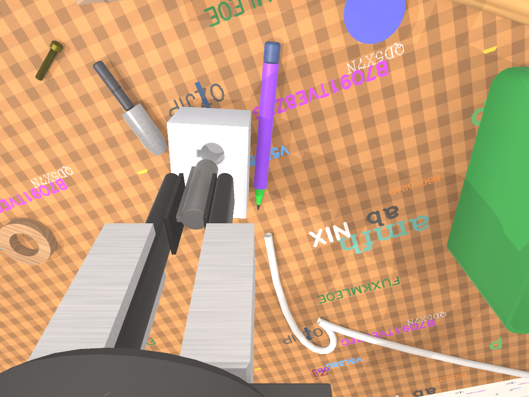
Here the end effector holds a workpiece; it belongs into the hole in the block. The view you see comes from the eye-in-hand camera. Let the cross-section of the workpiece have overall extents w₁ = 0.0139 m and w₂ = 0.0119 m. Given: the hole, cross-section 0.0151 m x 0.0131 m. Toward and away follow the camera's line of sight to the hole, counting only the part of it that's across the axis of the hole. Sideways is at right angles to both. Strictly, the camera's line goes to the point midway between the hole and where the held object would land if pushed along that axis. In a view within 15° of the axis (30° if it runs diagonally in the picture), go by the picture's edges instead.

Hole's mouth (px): [212, 154]
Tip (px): [207, 168]
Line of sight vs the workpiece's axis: 33°
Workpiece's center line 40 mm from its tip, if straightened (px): [192, 206]
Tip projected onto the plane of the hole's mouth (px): [209, 161]

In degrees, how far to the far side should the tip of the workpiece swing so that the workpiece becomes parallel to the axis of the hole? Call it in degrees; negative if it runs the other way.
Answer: +6

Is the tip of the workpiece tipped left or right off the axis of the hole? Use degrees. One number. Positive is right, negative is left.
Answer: -4

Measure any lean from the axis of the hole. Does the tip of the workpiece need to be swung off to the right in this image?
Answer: Yes.

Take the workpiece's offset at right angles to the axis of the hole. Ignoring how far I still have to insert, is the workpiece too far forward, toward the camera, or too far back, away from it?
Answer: It's too far back.

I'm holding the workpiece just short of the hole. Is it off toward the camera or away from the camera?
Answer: It's off away from the camera.
